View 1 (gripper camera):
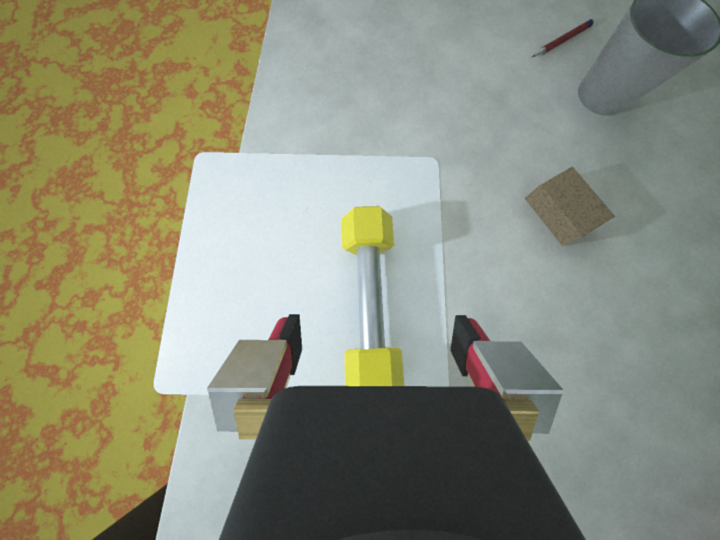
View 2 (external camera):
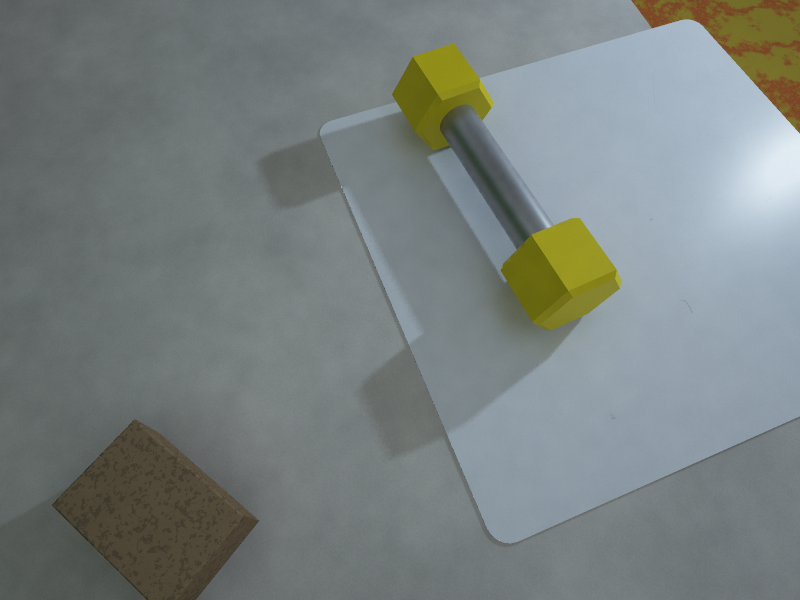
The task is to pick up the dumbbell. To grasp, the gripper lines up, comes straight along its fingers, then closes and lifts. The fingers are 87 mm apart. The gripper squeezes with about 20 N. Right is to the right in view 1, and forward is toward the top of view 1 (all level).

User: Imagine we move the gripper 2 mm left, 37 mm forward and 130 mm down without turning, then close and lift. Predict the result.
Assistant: It's held firmly, and lifts cleanly.

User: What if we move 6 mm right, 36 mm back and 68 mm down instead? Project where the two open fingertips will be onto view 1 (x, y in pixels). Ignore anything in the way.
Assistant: (324, 382) and (436, 383)

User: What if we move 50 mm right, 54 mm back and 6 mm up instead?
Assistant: (392, 438) and (561, 439)

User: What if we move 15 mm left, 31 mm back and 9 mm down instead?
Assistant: (275, 387) and (425, 387)

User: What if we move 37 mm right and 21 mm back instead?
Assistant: (365, 370) and (520, 371)

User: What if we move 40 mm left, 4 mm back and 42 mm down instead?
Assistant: (256, 338) and (377, 339)

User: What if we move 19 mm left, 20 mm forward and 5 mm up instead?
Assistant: (267, 295) and (418, 296)

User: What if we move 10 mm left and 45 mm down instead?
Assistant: (300, 334) and (419, 334)

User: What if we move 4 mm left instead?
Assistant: (294, 332) and (445, 333)
